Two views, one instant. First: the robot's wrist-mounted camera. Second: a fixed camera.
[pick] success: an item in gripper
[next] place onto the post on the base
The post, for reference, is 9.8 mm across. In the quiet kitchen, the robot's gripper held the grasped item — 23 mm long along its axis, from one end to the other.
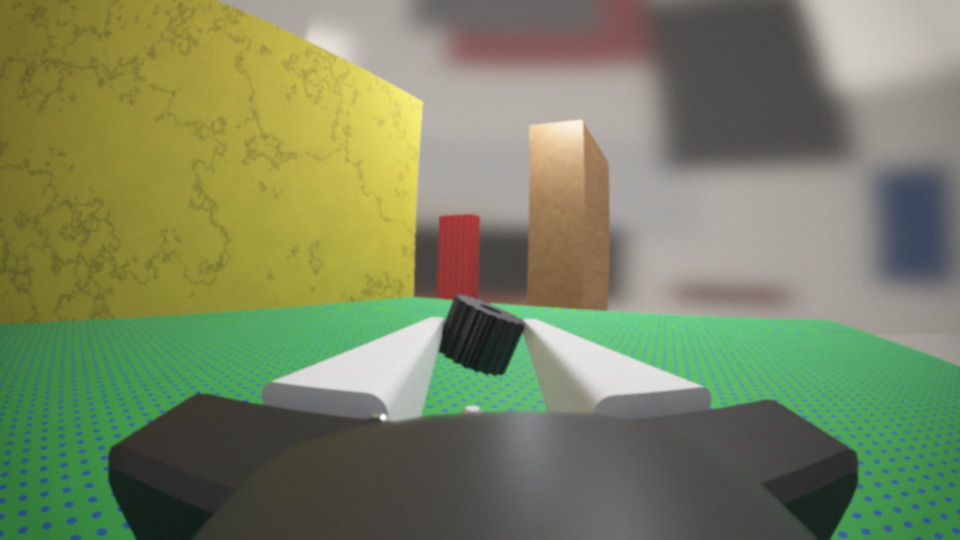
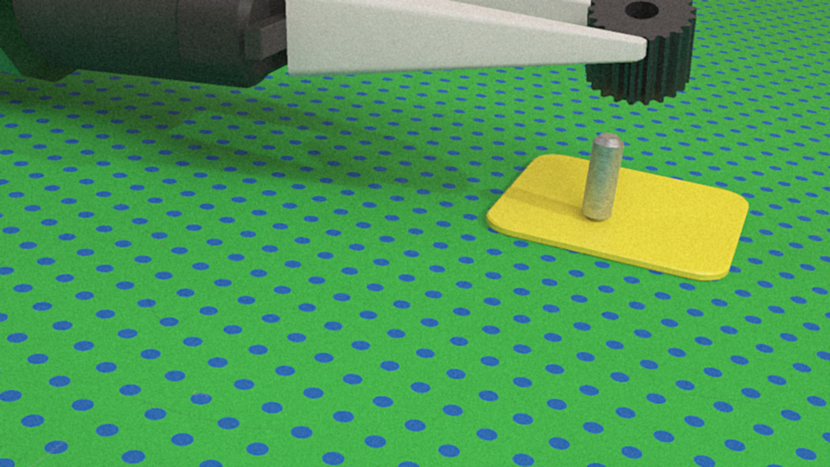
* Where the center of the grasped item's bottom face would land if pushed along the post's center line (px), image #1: [469, 404]
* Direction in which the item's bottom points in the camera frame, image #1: [-0.37, 0.93, 0.05]
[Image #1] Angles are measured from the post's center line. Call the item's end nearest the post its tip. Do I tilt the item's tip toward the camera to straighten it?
Yes.
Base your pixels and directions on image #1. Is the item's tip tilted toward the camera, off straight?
No.
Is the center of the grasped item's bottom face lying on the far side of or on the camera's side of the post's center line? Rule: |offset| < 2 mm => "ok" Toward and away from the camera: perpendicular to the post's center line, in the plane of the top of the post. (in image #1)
Far side
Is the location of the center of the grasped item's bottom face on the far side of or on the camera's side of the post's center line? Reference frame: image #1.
Far side
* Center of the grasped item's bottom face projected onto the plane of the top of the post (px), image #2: [625, 138]
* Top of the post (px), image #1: [472, 408]
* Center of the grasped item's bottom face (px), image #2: [637, 74]
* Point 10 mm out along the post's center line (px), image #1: [473, 386]
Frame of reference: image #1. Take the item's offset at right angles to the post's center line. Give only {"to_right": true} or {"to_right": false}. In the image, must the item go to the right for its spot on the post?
{"to_right": true}
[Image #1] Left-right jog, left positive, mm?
-1.3 mm
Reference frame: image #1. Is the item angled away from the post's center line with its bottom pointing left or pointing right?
Left
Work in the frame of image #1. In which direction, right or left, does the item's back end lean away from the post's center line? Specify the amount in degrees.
Right, 20°
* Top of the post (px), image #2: [609, 136]
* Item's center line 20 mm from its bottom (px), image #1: [488, 315]
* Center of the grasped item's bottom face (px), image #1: [470, 358]
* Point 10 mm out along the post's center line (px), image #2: [614, 105]
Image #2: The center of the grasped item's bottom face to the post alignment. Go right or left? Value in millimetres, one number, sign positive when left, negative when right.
5.0
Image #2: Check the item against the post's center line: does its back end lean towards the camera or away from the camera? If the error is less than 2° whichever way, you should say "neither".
Towards
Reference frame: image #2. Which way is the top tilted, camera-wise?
Toward the camera.
